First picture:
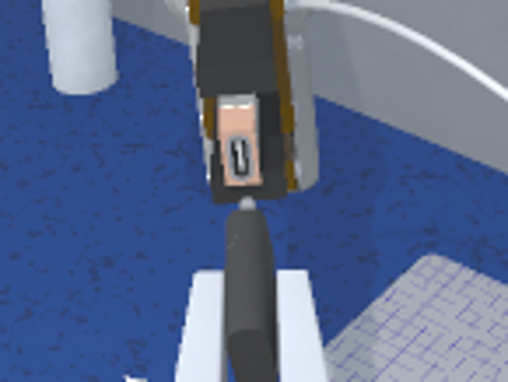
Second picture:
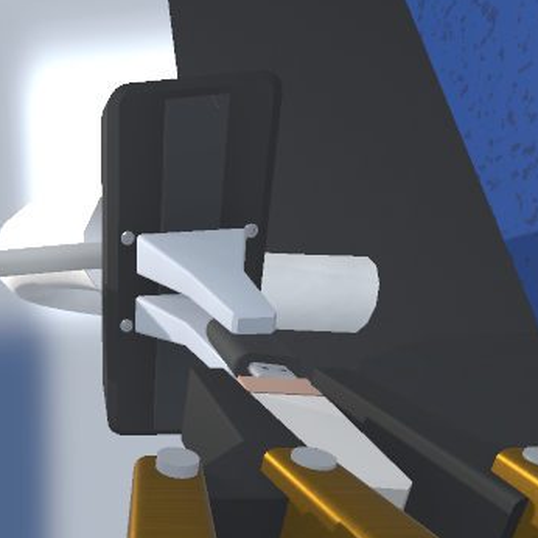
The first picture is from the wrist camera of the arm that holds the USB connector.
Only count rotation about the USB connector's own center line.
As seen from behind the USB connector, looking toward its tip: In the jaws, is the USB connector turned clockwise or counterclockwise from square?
counterclockwise
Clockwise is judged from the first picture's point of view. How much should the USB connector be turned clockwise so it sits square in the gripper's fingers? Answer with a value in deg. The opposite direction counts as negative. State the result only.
9
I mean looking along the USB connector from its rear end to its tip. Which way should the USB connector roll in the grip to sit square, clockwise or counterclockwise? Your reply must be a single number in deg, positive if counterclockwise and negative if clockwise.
-9
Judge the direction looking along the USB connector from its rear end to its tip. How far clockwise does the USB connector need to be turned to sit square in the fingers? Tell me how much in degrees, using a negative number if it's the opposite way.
9
